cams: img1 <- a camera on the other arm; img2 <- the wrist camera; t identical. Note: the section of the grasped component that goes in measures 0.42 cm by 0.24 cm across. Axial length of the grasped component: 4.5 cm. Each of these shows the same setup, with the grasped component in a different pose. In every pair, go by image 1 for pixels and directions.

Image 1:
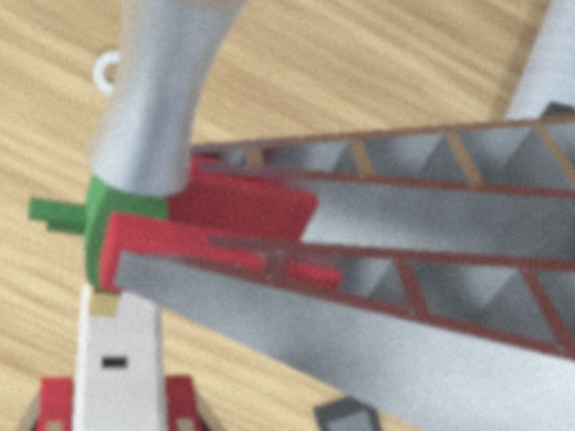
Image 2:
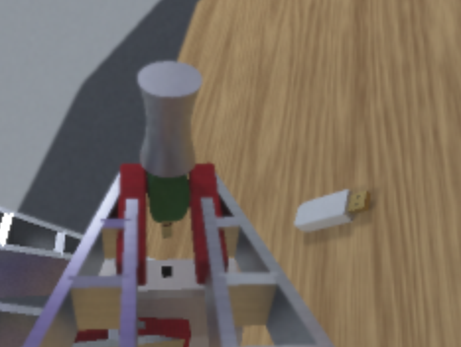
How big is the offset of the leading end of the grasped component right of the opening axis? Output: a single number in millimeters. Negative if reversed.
-2.1

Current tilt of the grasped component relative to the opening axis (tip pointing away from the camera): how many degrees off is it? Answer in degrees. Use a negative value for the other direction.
-1
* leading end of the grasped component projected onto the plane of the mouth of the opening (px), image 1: (101, 362)

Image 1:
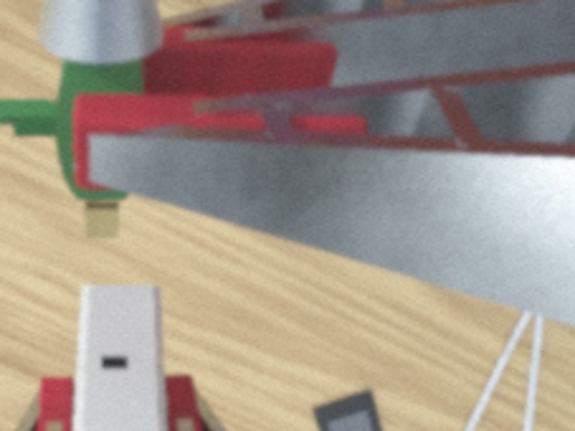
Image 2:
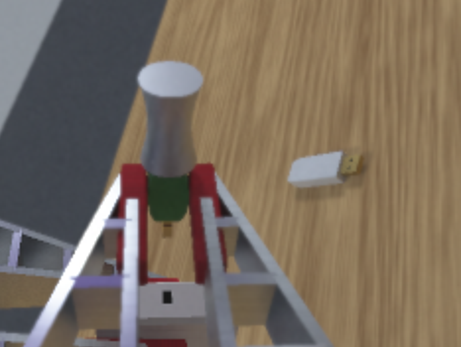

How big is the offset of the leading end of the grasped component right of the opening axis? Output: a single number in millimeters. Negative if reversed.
-1.8

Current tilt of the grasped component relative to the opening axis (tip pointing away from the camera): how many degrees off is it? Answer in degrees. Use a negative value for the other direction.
0
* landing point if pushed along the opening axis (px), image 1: (103, 364)

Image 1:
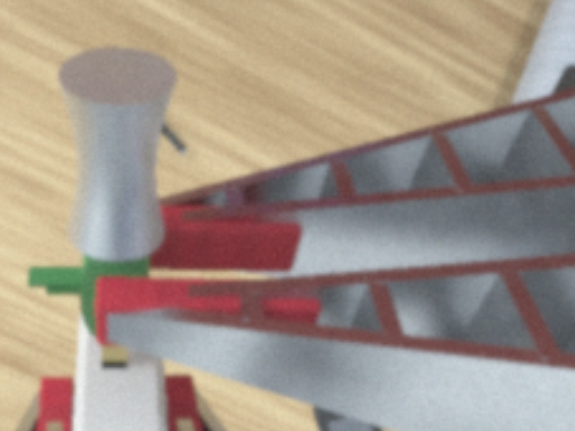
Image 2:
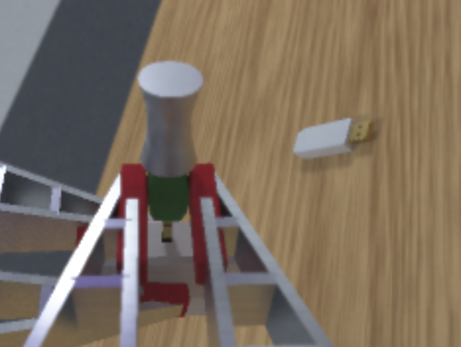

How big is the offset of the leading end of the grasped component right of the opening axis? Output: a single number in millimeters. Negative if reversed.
0.0

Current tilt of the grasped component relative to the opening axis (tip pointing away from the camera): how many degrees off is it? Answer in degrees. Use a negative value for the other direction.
0
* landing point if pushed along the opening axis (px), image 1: (114, 362)

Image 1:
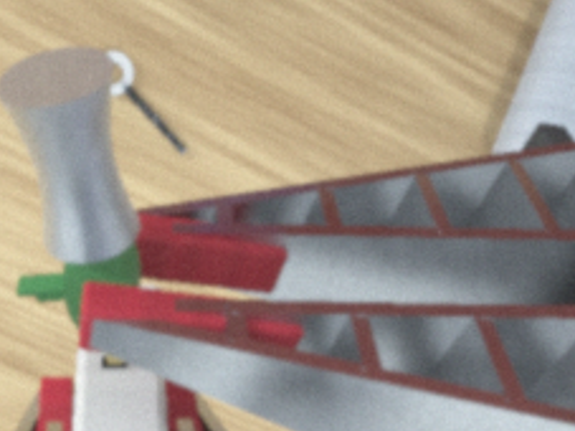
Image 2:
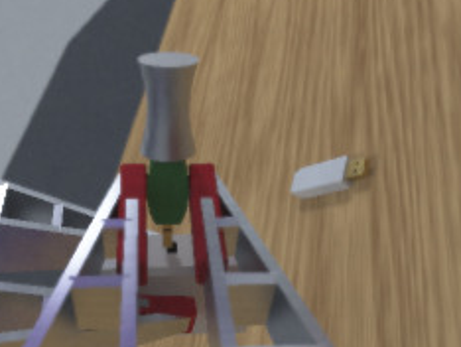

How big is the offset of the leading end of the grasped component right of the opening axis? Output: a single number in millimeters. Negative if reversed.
+1.1

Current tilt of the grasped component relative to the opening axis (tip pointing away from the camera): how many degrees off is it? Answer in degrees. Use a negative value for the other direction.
0
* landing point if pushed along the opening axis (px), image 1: (121, 367)
